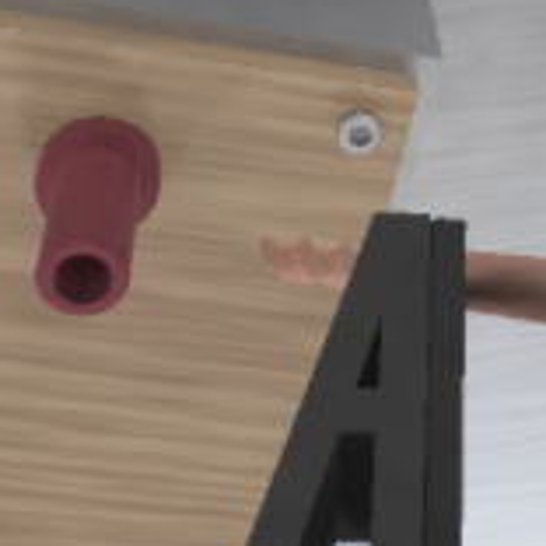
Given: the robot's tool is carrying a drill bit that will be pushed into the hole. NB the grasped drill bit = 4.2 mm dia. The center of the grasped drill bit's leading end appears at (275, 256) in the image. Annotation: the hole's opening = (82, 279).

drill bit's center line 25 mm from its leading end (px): (372, 268)
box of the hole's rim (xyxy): [51, 254, 113, 304]
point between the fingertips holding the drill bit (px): (517, 274)
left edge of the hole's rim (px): (51, 279)
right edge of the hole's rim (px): (113, 280)
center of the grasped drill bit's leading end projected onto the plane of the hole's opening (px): (274, 216)
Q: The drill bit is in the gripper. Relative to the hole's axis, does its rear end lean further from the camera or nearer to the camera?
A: nearer
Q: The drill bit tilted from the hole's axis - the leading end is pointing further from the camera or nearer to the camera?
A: further
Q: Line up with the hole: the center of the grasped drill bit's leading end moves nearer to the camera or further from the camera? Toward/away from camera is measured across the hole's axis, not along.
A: further
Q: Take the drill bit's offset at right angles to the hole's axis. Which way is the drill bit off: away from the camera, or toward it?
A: toward
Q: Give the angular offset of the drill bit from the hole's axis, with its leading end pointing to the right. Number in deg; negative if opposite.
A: -15
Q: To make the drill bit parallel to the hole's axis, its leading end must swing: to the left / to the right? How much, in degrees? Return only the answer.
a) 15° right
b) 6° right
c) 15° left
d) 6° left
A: a
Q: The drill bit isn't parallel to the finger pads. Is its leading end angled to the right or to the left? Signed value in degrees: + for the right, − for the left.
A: -21
